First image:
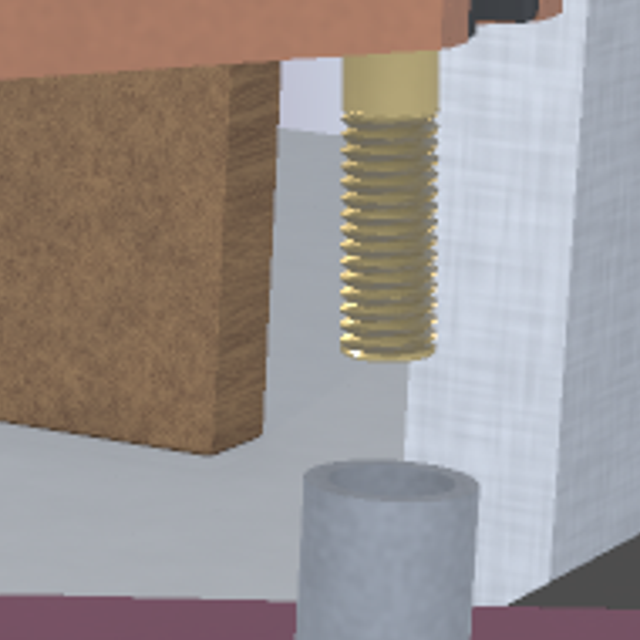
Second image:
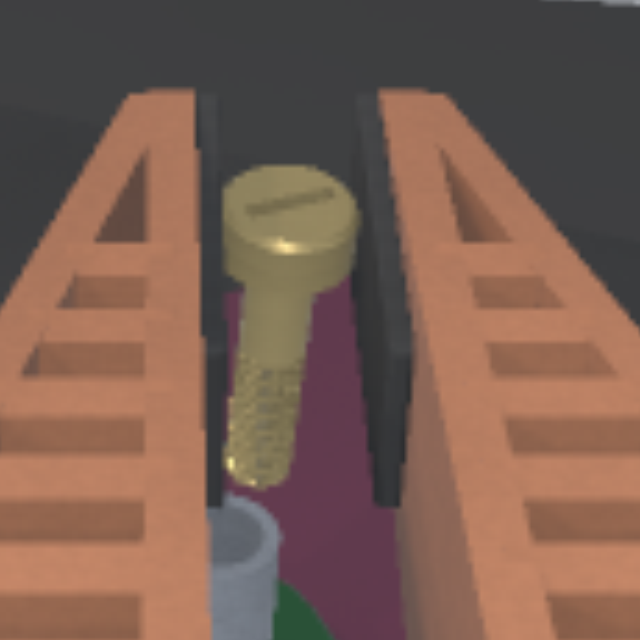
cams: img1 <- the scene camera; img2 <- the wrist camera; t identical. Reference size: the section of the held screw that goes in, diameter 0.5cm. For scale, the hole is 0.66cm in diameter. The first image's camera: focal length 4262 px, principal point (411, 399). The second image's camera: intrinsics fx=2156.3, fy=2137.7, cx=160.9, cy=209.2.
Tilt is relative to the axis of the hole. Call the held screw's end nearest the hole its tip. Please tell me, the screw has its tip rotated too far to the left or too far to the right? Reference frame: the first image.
Too far to the right.

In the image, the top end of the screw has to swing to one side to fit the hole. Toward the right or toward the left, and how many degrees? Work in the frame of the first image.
Toward the right, 2.7°

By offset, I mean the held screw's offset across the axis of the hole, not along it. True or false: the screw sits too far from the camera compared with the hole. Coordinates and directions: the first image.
False

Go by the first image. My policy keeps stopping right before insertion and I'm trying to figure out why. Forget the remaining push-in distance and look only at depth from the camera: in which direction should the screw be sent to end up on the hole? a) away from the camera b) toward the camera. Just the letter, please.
a

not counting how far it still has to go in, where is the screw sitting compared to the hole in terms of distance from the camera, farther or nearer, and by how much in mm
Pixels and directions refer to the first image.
nearer, 2.3 mm
